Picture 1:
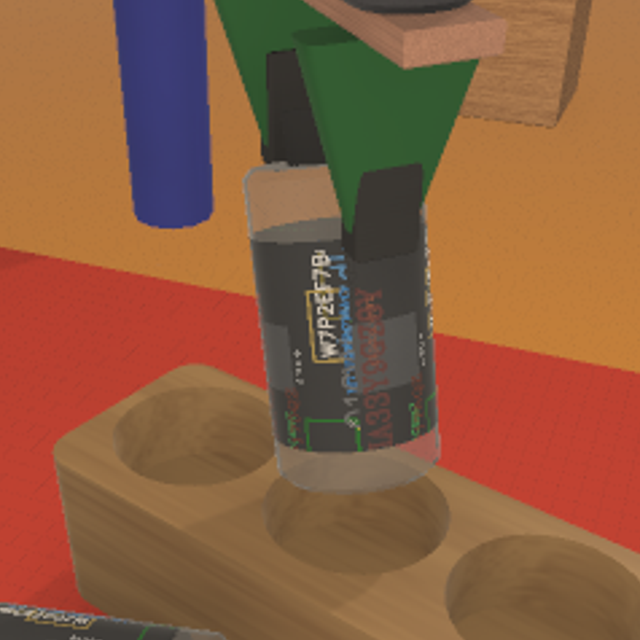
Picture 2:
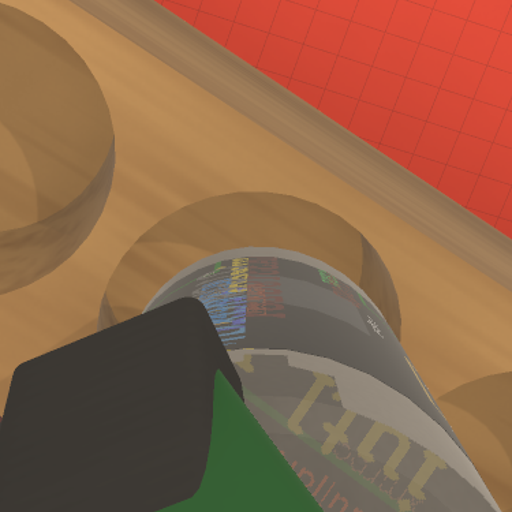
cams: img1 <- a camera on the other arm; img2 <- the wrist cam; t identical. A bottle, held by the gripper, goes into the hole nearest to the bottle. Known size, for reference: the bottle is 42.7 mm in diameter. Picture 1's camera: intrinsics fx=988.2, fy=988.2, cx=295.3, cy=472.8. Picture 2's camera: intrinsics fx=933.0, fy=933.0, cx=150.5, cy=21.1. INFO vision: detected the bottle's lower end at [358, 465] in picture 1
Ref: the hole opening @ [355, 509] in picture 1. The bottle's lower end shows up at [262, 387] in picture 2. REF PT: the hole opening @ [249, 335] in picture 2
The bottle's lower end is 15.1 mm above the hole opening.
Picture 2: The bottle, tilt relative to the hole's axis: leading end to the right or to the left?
right

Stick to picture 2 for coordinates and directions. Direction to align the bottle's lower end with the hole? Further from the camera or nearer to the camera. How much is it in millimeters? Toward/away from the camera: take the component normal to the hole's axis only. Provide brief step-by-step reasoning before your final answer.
Picture 2: leading end at [262, 387], hole at [249, 335]
Picture 1: leading end at [358, 465], hole at [355, 509]
Let g be the gap along the axis, d the offset away from picture 2's camera, and s the offset to the right in picture 2
s ≈ 0.1 mm
In picture 2 it looks 7.6 mm out along the axis: 0.51 g + 0.86 d = 7.6
In picture 1 it looks 11.6 mm out along the axis: 0.77 g - 0.62 d + 0.16 s = 11.6
Solving: g = 15.0 mm, d = -0.1 mm
Answer: further, 0.1 mm

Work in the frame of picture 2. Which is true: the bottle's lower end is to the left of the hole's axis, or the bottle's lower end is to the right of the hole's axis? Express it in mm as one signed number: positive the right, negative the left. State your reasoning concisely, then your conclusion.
Leading end at [262, 387], hole at [249, 335]
Gap along the axis ≈ 15.1 mm
Pushed straight in, it lands at [250, 335]
Its miss has a component of 0.8 px to the right
Scale that way ≈ 5.95 px/mm
Offset = 0.8 / 5.95 = 0.1 mm
Answer: 0.1

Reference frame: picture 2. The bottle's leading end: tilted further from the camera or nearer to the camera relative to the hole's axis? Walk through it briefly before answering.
Leading end at [262, 387]
10 mm back along its center line: [263, 408]
If it were straight, that would be at [272, 428]
The difference has a component of 19.1 px nearer to the camera
At about 6.31 px/mm, that's 19.1 / 6.31 = 3.0 mm
Its tail end leans asin(3.0 / 10) = 17° that way, so its leading end points further from the camera
Answer: further

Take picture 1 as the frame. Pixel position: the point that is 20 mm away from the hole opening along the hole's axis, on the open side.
[359, 450]

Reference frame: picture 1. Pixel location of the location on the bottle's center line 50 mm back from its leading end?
[341, 276]

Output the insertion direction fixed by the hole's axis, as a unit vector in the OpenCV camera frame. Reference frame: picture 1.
[-0.01, 0.79, 0.61]

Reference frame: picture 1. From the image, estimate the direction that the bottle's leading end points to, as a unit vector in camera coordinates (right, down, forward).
[0.11, 0.93, 0.36]

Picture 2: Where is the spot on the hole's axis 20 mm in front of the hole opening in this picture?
[266, 407]

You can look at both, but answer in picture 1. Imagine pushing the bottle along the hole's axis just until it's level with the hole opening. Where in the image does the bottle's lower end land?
[356, 509]

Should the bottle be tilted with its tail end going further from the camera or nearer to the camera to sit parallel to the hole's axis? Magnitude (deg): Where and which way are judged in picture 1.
nearer, 16°

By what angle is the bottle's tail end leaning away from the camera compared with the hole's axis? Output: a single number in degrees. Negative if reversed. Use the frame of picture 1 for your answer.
16
